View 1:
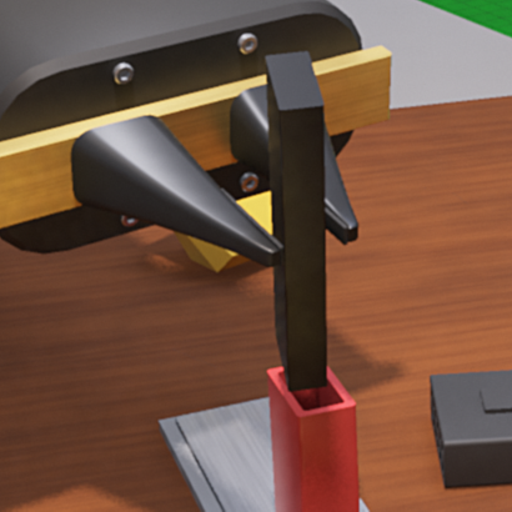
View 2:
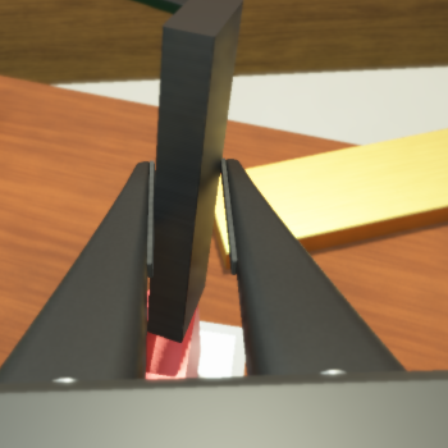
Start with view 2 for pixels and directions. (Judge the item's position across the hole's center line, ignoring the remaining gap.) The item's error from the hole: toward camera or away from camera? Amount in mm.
Away from camera, 2.6 mm.
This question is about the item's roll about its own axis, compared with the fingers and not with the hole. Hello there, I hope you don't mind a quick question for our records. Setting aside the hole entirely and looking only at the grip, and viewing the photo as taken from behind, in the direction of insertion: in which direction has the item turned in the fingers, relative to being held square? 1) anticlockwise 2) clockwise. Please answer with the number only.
2
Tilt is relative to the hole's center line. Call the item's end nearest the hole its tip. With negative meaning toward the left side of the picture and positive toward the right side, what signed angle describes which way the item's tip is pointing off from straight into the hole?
-9°
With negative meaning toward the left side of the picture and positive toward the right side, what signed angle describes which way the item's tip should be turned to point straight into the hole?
+9°
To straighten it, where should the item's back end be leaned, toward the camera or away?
It should be leaned toward the camera.
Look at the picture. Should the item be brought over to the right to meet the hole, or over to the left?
left
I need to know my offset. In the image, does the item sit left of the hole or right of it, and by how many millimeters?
Right of it, 4.5 mm
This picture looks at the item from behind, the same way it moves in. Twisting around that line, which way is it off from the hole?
Clockwise.
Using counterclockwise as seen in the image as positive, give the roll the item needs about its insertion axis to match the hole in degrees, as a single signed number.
9
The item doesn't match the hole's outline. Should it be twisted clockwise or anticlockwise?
anticlockwise
